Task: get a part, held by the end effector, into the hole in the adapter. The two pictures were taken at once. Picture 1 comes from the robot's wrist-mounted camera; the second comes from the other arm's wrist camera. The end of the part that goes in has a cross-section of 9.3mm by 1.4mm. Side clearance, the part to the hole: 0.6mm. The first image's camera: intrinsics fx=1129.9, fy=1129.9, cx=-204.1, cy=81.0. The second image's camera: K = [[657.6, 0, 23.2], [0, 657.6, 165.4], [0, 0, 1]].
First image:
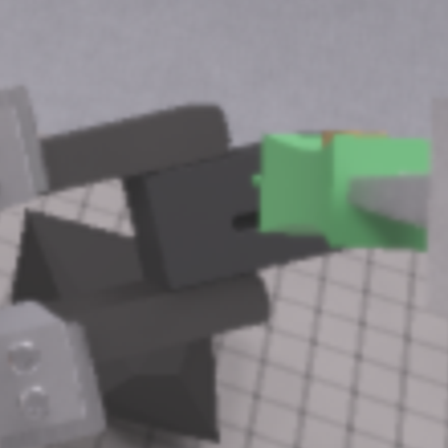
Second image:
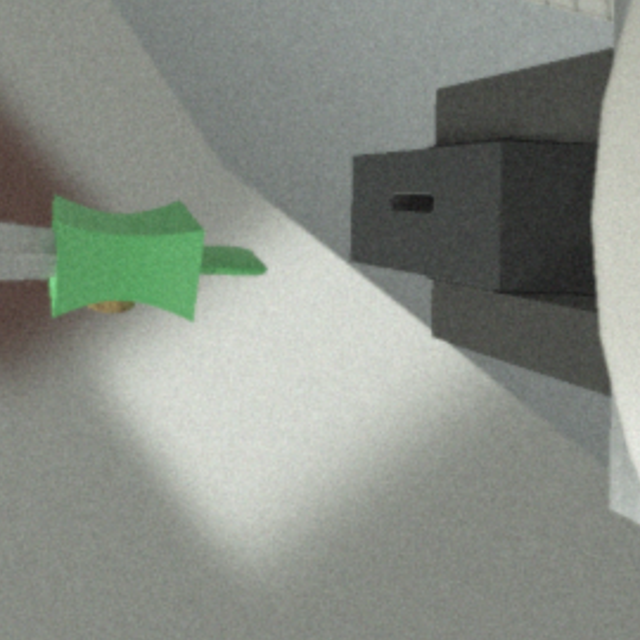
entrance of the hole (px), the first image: [262, 218]
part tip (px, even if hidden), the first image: [276, 181]
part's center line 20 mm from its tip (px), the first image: [345, 188]
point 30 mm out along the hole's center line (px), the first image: [343, 236]
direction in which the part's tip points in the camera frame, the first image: [-0.03, 0.04, 1.00]
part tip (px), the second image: [258, 261]
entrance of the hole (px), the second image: [410, 202]
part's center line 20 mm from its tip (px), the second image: [125, 255]
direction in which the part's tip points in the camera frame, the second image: [1.00, 0.05, 0.02]
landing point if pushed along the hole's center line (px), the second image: [440, 268]
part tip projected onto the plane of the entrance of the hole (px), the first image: [209, 172]

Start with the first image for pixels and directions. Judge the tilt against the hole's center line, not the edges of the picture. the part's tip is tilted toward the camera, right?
yes

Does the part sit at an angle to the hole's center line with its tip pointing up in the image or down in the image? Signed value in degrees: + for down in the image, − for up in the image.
1.0

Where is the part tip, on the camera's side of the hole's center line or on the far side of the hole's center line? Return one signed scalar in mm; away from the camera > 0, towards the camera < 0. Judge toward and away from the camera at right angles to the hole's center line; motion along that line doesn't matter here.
-10

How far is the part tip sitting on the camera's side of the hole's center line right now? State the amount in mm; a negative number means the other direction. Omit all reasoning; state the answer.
10

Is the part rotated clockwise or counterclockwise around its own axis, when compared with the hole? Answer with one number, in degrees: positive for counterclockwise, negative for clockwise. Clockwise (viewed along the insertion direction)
-16.2
